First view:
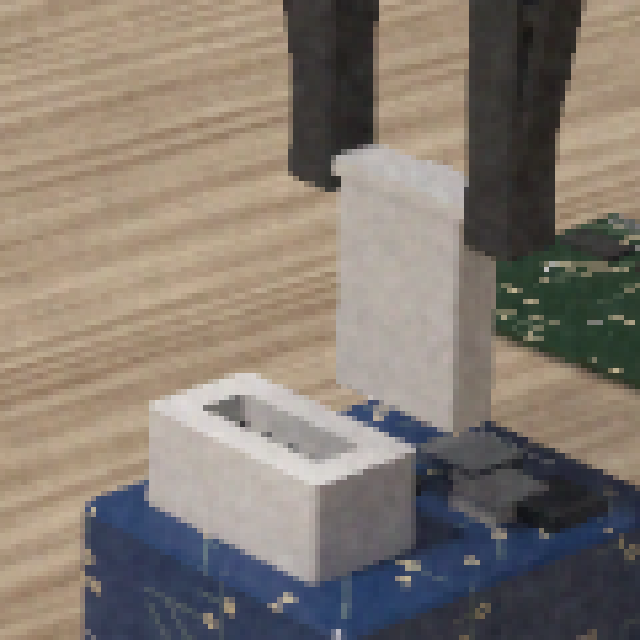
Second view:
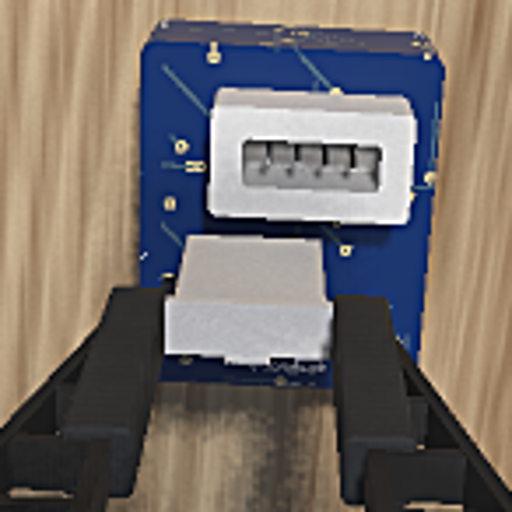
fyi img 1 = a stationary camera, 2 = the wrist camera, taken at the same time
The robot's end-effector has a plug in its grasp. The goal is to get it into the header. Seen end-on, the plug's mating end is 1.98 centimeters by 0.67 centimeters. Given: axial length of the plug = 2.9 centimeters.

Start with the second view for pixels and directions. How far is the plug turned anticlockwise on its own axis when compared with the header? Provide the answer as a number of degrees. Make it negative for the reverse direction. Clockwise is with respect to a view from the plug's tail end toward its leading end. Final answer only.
0.4

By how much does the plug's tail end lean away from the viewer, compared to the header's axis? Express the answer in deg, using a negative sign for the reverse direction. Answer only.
0.0

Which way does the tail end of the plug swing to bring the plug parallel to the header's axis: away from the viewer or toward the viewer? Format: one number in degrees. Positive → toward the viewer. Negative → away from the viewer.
0.0

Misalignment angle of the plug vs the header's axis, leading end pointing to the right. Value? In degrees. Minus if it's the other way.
-0.1

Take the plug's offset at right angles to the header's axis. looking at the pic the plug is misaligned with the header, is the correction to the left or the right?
to the right

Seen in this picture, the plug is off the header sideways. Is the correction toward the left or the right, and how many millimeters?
Toward the right, 8 mm

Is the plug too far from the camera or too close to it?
Too far from the camera, by 14 mm.

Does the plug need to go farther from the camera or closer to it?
Closer to the camera, by 14 mm.

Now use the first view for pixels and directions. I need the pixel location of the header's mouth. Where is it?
[280, 427]

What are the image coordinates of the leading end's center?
[412, 402]

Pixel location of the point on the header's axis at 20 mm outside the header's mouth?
[283, 269]

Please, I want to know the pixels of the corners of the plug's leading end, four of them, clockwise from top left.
[333, 383], [373, 369], [493, 421], [452, 436]

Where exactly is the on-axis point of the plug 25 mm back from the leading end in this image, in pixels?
[417, 204]

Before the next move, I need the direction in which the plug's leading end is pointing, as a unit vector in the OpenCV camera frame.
[0.01, 0.96, 0.29]

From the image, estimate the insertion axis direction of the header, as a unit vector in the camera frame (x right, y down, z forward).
[0.01, 0.96, 0.29]

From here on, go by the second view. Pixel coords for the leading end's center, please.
[253, 258]

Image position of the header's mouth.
[311, 166]

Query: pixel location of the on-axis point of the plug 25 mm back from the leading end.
[249, 320]

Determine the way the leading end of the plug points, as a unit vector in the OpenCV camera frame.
[-0.02, -0.37, 0.93]

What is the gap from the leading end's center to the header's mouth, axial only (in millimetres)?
2 mm

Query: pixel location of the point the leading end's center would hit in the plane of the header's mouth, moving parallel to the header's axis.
[254, 253]

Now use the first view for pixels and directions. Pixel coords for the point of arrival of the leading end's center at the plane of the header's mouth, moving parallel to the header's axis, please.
[412, 418]

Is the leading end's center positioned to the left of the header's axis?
No
